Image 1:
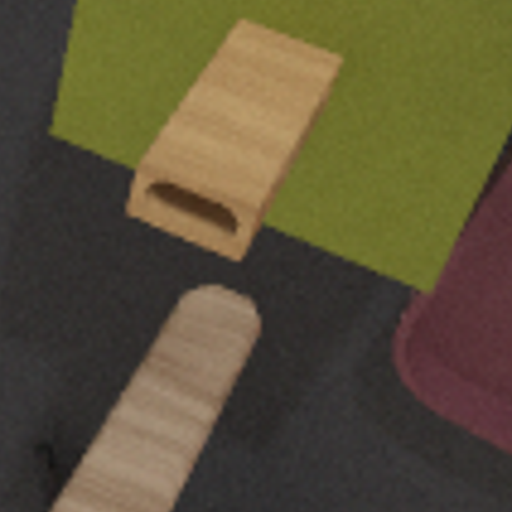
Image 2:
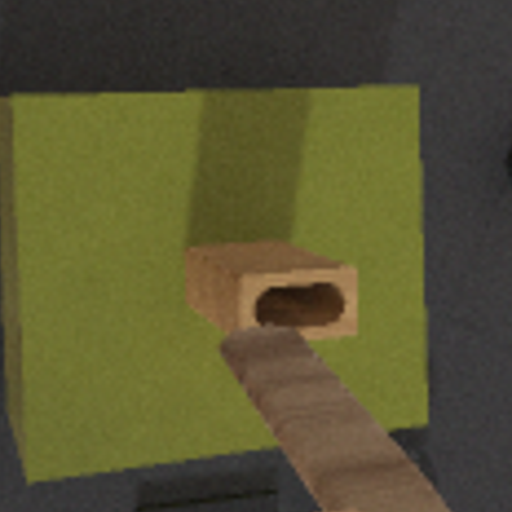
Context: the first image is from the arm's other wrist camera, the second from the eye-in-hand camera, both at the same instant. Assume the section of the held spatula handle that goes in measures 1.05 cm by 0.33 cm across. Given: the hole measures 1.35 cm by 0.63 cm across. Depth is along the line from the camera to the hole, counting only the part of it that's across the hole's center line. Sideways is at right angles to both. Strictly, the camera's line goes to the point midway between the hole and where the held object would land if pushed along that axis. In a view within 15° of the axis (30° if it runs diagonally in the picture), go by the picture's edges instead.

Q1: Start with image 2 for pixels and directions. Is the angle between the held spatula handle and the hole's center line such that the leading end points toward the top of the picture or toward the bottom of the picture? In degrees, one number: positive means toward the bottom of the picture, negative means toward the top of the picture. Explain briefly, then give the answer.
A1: Leading end at (252, 334)
50 mm back along its center line: (378, 498)
If it were straight, that would be at (382, 423)
The difference has a component of 67.4 px toward the bottom of the picture
At about 11.06 px/mm, that's 67.4 / 11.06 = 6.1 mm
Its rear end leans asin(6.1 / 50) = 7° that way, so its leading end points toward the top of the picture
So: -7

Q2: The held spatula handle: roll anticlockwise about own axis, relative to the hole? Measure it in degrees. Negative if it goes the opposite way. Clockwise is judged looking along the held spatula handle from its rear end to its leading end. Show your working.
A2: Across its leading end, its midline runs from (228, 337) to (276, 331)
Matched to the hole, that would run from (228, 336) to (276, 331)
So it's rolled about 2° anticlockwise
So: 2

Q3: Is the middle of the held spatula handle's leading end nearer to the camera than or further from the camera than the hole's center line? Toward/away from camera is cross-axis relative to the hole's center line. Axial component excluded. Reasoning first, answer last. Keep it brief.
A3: Image 2: leading end at (252, 334), hole at (300, 306)
Image 1: leading end at (229, 297), hole at (190, 210)
Let g be the gap along the axis, d the offset away from image 2's camera, and s the offset downward in image 2
s ≈ 6.4 mm
In image 2 it looks -3.7 mm out along the axis: 0.31 g + 0.95 d - 0.05 s = -3.7
In image 1 it looks 6.7 mm out along the axis: 0.66 g - 0.31 d - 0.69 s = 6.7
Solving: g = 13.2 mm, d = -7.9 mm
So: nearer

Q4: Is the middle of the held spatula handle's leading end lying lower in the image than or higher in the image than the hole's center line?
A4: lower
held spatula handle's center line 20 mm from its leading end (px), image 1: (180, 386)
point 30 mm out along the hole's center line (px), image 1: (103, 351)
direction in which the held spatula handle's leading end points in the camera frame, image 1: [0.41, -0.45, 0.79]
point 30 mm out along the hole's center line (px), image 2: (369, 342)
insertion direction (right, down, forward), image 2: [-0.41, -0.02, 0.91]
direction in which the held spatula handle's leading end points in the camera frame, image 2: [-0.40, -0.16, 0.90]
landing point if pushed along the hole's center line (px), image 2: (229, 318)
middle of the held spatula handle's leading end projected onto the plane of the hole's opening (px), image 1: (262, 236)
